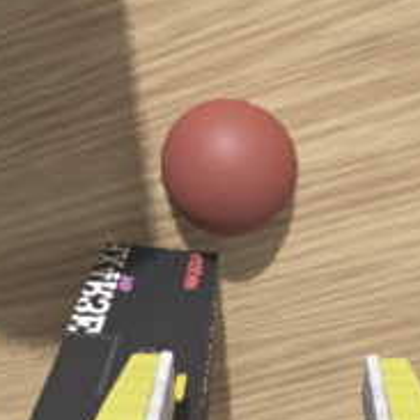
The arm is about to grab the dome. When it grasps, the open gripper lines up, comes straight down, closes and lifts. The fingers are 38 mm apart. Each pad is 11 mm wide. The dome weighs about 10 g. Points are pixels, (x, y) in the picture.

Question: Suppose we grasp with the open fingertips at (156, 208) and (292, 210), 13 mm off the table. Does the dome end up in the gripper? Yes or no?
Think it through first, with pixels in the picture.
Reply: Way in: clear.
The fingers overlap it by 7 mm from their tips.
They meet a corner or a slope.
That's too steep for friction to hold.
Answer: No
